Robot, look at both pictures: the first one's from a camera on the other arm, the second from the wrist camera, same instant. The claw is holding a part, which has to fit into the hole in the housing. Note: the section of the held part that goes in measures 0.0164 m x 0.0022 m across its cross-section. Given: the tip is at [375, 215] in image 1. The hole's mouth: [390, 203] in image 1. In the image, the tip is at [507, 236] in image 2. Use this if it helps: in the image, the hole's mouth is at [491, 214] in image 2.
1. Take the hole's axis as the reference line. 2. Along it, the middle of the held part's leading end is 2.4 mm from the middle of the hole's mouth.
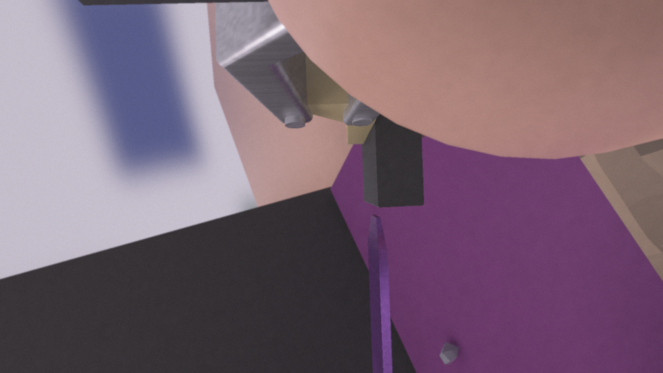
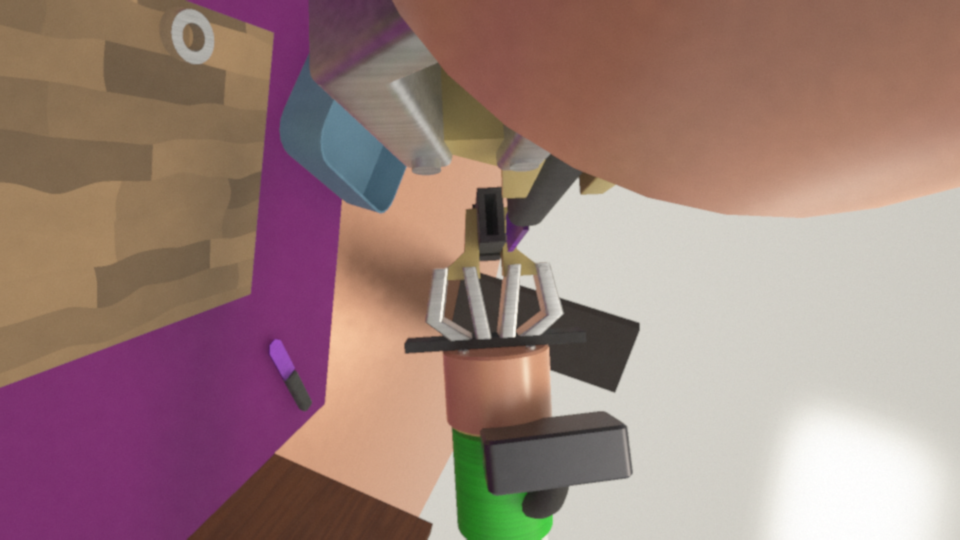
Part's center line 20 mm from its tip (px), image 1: [378, 289]
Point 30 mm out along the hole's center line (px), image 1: [393, 301]
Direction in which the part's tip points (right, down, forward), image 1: [-0.04, -1.00, -0.01]
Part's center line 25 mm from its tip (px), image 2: [513, 226]
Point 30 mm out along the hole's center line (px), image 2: [495, 198]
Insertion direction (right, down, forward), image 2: [-0.03, 0.09, 1.00]
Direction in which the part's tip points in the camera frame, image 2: [-0.03, 0.09, 1.00]
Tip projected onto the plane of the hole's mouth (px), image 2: [507, 237]
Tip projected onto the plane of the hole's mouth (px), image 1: [375, 207]

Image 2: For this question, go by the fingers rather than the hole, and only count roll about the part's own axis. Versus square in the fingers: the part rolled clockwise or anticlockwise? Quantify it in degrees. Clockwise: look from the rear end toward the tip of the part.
0.0°

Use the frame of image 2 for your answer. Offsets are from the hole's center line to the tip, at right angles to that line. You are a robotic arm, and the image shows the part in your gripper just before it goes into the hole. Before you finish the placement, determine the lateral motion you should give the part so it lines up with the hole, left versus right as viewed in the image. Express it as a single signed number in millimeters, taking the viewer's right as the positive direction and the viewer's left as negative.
-7.3 mm

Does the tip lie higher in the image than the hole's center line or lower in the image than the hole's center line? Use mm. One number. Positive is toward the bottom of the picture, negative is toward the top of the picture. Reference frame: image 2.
10.8

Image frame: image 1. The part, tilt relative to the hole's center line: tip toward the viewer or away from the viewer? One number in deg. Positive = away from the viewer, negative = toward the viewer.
0.0

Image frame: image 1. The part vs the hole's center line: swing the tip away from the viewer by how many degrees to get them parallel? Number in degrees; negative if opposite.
0.0
